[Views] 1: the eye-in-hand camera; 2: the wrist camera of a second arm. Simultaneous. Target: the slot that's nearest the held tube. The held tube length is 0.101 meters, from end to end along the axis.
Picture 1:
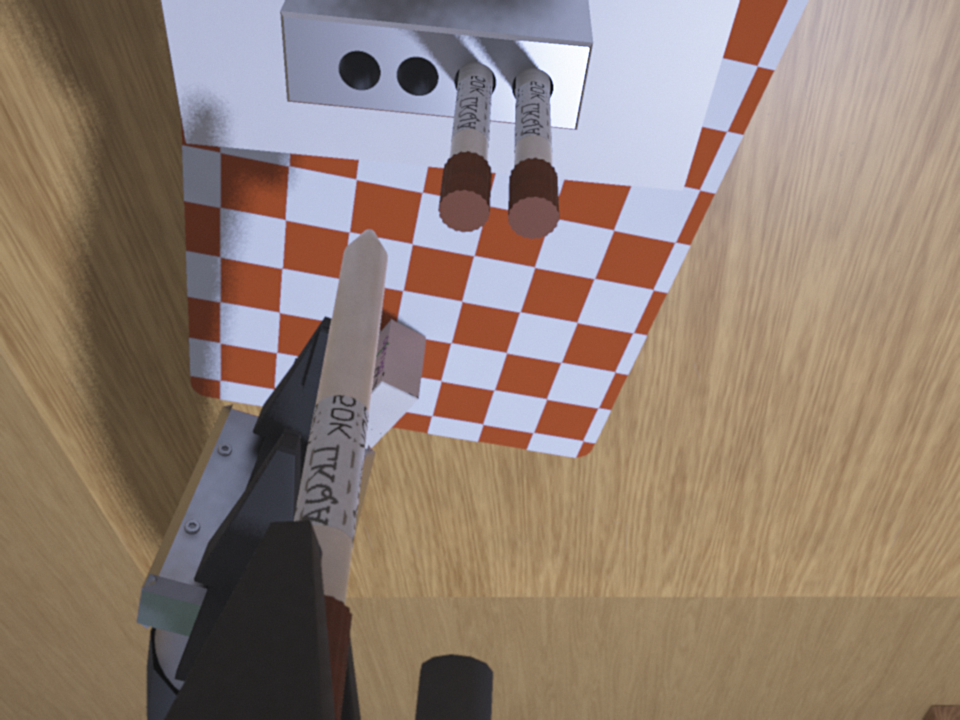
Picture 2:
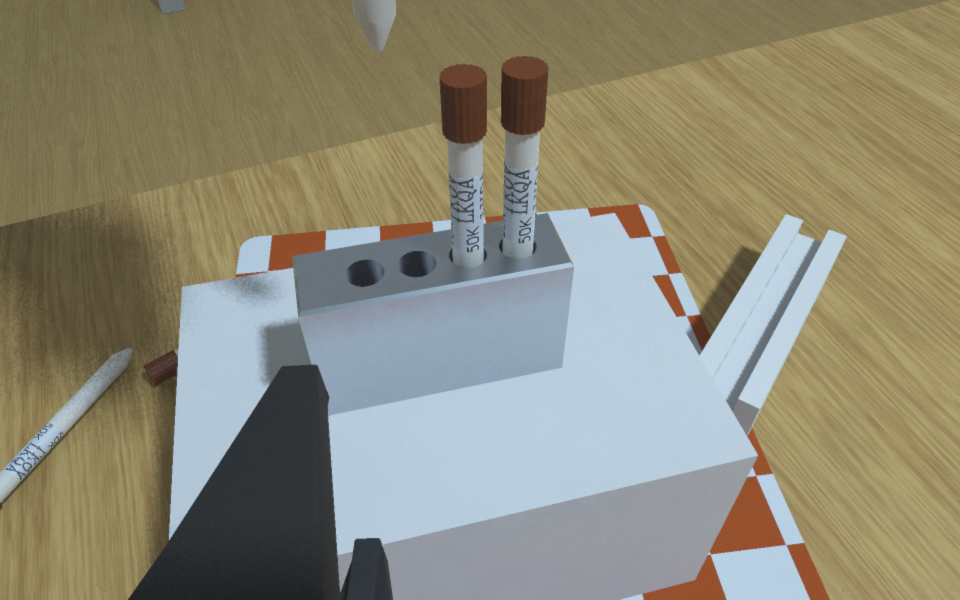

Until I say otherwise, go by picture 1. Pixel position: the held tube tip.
(369, 233)
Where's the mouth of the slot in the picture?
(417, 76)
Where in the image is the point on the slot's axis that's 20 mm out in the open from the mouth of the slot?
(410, 117)
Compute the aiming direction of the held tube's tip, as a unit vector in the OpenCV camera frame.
[0.00, -0.69, 0.72]
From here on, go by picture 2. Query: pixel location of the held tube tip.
(378, 49)
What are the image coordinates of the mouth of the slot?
(417, 263)
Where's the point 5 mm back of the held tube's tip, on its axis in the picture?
(376, 26)
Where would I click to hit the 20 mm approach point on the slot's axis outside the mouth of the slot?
(411, 208)
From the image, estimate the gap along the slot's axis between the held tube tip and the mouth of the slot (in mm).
65 mm
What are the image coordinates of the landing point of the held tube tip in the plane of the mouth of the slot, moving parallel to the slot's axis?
(403, 268)
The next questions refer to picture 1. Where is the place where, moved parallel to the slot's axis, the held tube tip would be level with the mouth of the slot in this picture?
(402, 78)
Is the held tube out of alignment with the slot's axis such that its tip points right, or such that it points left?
Left
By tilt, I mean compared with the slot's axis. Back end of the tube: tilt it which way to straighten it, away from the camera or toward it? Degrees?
Away from the camera, 2°
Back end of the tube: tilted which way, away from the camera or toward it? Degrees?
Toward the camera, 2°
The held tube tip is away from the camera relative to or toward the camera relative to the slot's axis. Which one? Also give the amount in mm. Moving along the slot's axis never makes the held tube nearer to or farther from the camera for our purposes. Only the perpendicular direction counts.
Away, 1 mm
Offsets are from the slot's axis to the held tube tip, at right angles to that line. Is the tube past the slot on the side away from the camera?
Yes
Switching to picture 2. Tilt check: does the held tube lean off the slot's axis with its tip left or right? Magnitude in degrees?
Left, 2°
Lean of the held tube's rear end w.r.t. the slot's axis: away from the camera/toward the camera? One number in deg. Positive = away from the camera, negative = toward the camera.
2
